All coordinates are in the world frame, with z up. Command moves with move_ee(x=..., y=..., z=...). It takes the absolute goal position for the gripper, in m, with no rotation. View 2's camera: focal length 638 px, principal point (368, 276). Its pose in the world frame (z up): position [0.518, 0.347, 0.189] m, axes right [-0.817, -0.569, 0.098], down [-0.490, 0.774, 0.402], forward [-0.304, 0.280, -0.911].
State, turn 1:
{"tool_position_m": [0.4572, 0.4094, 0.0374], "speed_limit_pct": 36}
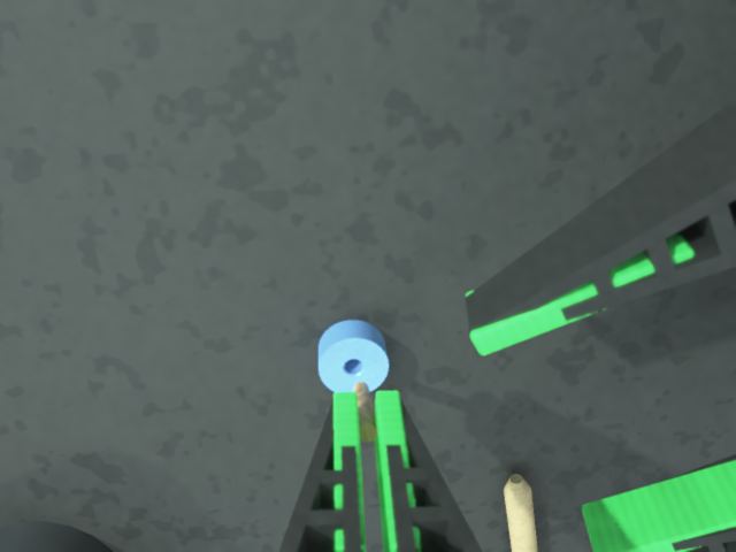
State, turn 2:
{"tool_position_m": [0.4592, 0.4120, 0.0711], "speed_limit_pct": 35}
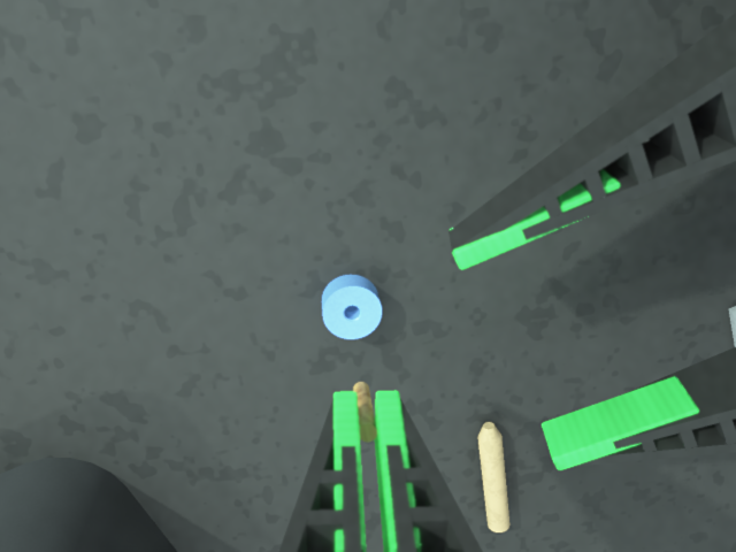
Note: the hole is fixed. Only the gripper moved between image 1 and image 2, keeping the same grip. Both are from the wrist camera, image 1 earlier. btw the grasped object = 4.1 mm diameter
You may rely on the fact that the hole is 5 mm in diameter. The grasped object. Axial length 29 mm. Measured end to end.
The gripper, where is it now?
[0.4592, 0.4120, 0.0711]
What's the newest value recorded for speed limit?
35%
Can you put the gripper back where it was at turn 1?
move_ee(x=0.4572, y=0.4094, z=0.0374)
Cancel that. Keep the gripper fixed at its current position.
move_ee(x=0.4592, y=0.4120, z=0.0711)
